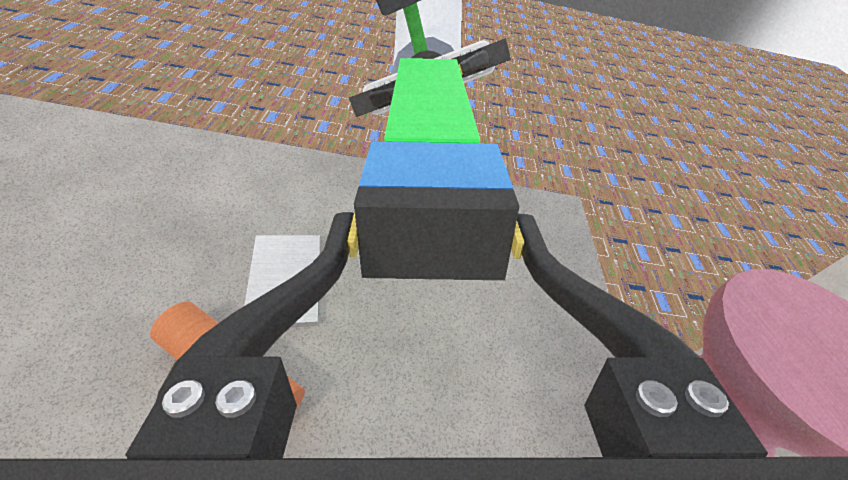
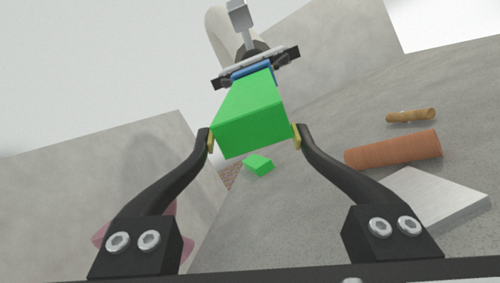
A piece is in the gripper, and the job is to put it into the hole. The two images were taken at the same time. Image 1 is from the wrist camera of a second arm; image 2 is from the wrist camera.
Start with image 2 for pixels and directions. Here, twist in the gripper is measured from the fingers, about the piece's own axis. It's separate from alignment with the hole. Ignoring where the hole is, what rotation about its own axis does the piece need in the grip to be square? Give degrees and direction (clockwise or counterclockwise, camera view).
19.6° clockwise
